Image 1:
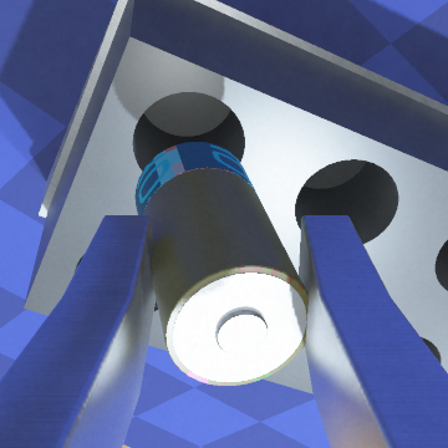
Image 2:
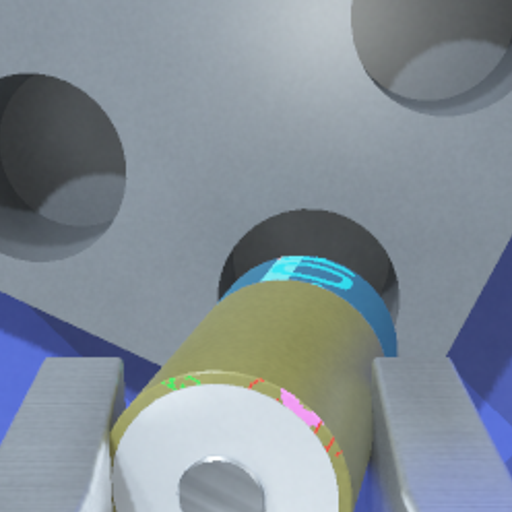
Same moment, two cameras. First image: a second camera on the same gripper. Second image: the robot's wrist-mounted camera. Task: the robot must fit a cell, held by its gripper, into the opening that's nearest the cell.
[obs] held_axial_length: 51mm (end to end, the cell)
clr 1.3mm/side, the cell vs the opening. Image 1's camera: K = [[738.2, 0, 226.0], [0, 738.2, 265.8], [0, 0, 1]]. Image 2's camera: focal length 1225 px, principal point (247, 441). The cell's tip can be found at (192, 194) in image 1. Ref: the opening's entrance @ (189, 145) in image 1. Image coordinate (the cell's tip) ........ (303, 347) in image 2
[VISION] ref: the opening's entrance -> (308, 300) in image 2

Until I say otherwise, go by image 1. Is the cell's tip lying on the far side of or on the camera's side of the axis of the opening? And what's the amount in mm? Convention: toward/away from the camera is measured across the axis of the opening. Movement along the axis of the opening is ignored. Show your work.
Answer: Image 1: tip at (192, 194), opening at (189, 145)
Image 2: tip at (303, 347), opening at (308, 300)
Let g be the gap along the axis, d the offset away from image 1's camera, and s the offset to the right in image 1
s ≈ 0.2 mm
In image 1 it looks 11.0 mm out along the axis: 0.45 g + 0.89 d = 11.0
In image 2 it looks 6.5 mm out along the axis: 0.22 g - 0.97 d + 0.07 s = 6.5
Solving: g = 26.0 mm, d = -0.8 mm
Final answer: 0.8 mm to the camera's side
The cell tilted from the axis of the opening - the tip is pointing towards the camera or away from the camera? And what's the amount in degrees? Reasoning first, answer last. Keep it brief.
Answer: Tip at (192, 194)
50 mm back along its center line: (240, 330)
If it were straight, that would be at (200, 343)
The difference has a component of 8.5 px towards the camera
At about 4.39 px/mm, that's 8.5 / 4.39 = 1.9 mm
Its tail end leans asin(1.9 / 50) = 2° that way, so its tip points away from the camera
Final answer: 2° away
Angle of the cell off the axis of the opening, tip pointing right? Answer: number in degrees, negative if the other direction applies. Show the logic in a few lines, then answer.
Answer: Tip at (192, 194)
50 mm back along its center line: (240, 330)
If it were straight, that would be at (200, 343)
The difference has a component of 41.1 px right
At about 5.84 px/mm, that's 41.1 / 5.84 = 7.0 mm
Its tail end leans asin(7.0 / 50) = 8° that way, so its tip points left
Final answer: -8
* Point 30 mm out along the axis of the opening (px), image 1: (192, 206)
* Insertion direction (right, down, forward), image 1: [-0.06, -0.59, 0.81]
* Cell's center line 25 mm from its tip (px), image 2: (269, 409)
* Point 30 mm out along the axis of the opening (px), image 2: (304, 350)
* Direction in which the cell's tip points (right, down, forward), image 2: [0.20, -0.36, 0.91]
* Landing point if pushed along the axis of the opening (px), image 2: (306, 305)
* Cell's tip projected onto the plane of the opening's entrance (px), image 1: (189, 142)
